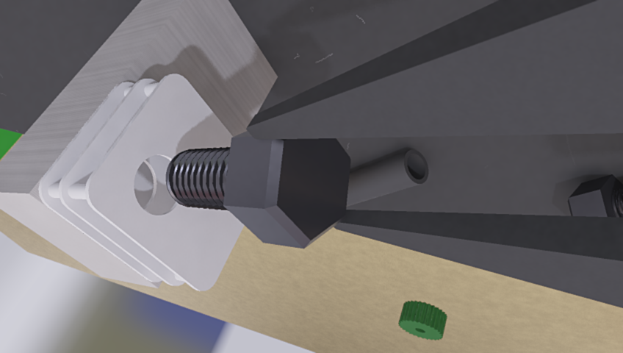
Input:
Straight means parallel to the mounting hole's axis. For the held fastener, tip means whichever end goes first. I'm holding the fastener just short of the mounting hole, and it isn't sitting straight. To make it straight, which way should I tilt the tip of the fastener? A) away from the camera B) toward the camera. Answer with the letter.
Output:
B
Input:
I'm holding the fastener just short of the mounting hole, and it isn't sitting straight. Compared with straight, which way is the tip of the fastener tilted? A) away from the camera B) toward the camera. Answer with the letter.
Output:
A
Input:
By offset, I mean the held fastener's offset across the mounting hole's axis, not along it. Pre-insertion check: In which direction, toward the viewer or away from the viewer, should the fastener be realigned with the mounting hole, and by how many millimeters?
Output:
Toward the viewer, 2.5 mm
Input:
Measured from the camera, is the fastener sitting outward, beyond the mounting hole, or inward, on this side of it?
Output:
Outward
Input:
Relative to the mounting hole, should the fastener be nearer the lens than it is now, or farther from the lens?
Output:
Nearer
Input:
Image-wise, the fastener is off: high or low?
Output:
High
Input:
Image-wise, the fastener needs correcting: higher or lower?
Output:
Lower
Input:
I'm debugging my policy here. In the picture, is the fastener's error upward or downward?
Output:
Upward
